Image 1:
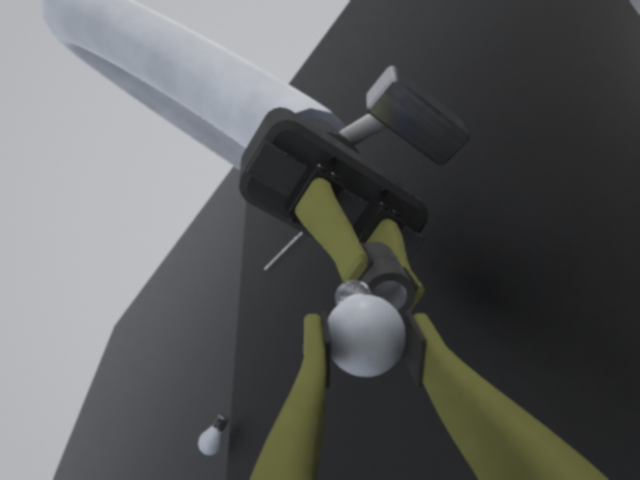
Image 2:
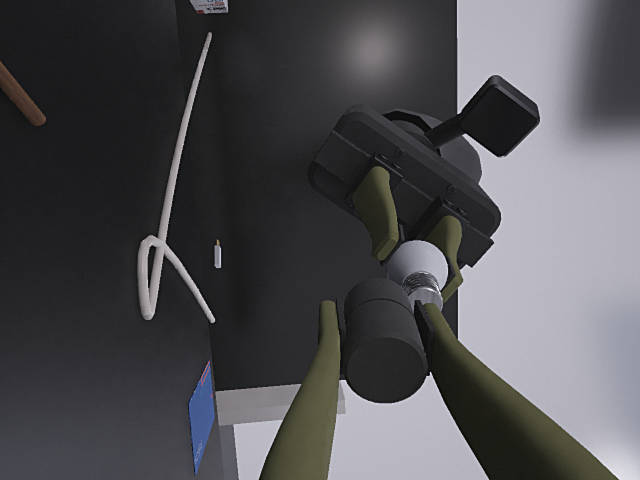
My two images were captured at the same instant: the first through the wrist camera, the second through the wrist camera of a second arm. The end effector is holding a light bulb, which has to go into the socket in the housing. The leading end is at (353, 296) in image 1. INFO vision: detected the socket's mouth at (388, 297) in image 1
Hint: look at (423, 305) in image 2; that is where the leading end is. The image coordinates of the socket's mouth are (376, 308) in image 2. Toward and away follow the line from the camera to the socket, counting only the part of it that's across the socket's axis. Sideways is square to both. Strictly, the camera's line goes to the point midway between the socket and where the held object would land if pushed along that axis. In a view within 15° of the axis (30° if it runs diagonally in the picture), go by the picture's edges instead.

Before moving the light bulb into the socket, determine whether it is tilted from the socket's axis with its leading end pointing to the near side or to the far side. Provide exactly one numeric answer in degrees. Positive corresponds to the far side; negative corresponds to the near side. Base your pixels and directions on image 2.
2
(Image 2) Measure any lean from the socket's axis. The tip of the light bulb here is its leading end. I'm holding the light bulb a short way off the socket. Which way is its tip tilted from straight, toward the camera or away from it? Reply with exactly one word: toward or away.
away
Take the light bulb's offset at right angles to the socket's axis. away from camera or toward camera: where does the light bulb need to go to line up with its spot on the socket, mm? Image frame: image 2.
toward camera, 7.0 mm
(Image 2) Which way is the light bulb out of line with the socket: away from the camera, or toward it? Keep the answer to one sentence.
It is out of line away from the camera.
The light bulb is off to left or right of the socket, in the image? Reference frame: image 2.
Right
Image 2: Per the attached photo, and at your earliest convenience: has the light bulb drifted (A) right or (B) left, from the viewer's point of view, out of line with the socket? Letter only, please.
A
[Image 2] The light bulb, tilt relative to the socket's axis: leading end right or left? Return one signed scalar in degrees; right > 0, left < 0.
-4
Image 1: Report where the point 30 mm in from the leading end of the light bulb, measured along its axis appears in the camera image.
(367, 343)
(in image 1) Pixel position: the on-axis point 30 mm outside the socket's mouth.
(411, 347)
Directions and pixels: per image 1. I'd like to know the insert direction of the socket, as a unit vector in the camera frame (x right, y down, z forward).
[-0.08, -0.36, 0.93]
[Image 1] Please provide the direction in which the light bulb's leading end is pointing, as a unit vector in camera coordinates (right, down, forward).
[-0.05, -0.29, 0.96]
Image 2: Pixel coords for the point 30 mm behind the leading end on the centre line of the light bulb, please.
(415, 265)
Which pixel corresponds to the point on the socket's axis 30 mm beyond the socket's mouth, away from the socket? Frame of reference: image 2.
(371, 268)
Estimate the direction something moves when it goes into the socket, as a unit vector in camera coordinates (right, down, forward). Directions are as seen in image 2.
[-0.06, 0.31, -0.95]
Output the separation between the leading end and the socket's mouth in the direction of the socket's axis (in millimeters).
9.3 mm
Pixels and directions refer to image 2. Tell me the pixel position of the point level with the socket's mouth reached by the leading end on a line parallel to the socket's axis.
(428, 319)
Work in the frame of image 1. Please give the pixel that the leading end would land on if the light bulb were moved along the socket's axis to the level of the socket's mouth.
(349, 283)
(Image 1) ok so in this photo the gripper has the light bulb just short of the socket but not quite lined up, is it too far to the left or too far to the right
too far to the left
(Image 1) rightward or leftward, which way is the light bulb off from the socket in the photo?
leftward
